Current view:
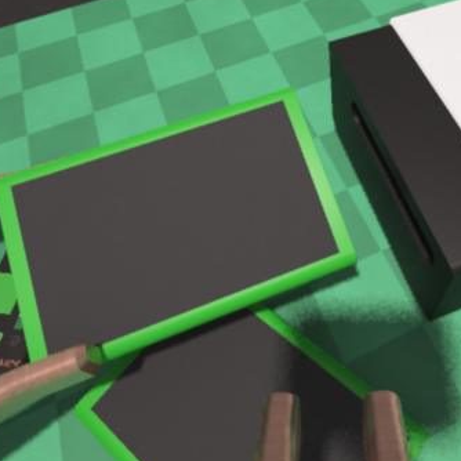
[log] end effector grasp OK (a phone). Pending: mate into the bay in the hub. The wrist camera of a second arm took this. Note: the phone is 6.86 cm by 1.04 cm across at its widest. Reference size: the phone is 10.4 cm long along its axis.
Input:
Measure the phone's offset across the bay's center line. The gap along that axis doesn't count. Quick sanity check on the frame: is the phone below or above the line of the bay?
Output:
Above
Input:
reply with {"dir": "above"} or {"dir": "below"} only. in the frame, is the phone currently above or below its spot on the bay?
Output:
{"dir": "above"}
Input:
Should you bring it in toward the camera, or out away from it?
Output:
In toward the camera
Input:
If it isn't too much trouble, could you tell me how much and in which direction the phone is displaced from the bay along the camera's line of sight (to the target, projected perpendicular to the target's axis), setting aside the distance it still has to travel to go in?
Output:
5.3 mm away from the camera
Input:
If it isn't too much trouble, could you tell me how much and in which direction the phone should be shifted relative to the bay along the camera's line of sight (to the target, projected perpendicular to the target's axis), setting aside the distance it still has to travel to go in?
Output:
5.3 mm toward the camera
